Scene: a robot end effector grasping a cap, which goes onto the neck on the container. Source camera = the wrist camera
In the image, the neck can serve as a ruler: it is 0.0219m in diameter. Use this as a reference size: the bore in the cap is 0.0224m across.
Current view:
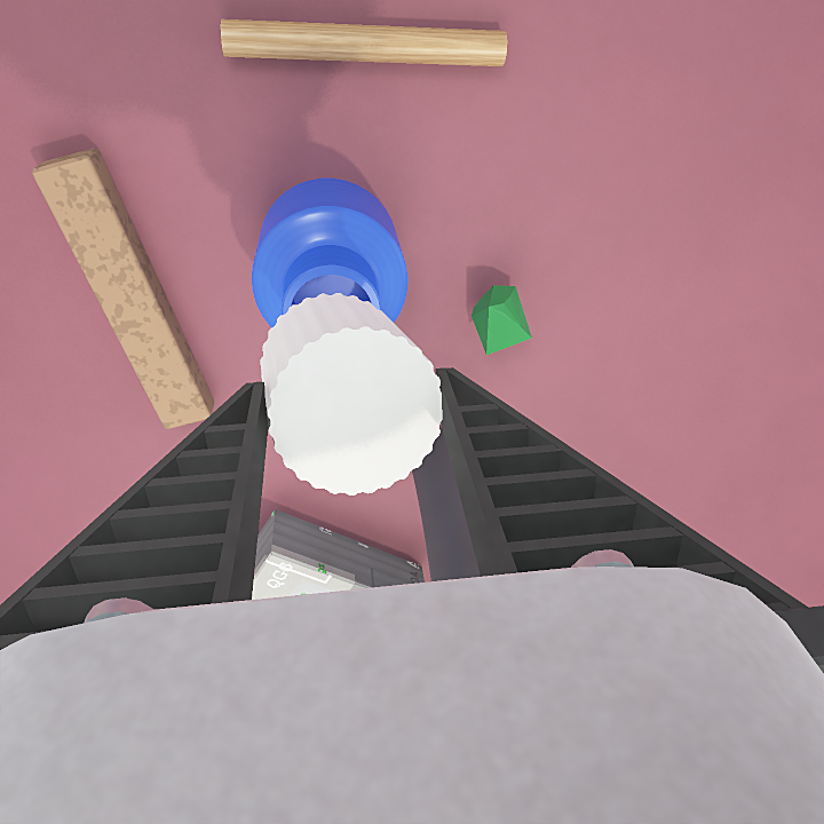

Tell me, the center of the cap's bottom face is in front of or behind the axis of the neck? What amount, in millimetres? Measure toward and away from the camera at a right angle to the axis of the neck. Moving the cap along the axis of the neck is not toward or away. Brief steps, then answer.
Leading end at x=333, y=364, neck at x=332, y=313
Gap along the axis ≈ 25.2 mm
Pushed straight on, it lands at x=331, y=310
Its miss has a component of 3.8 px toward the viewer
Scale that way ≈ 4.26 px/mm
Offset = 3.8 / 4.26 = 0.9 mm
Answer: in front, 0.9 mm

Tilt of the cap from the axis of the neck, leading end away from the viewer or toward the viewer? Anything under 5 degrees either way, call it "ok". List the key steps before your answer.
Leading end at x=333, y=364
20 mm back along its center line: x=350, y=397
If it were straight, that would be at x=335, y=422
The difference has a component of 21.7 px toward the viewer
At about 5.28 px/mm, that's 21.7 / 5.28 = 4.1 mm
Its tail end leans asin(4.1 / 20) = 12° that way, so its leading end points away from the viewer
Answer: away
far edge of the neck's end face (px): x=333, y=356
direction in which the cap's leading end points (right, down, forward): [-0.24, -0.33, 0.91]
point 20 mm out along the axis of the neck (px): x=333, y=355
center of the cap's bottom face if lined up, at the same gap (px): x=334, y=368
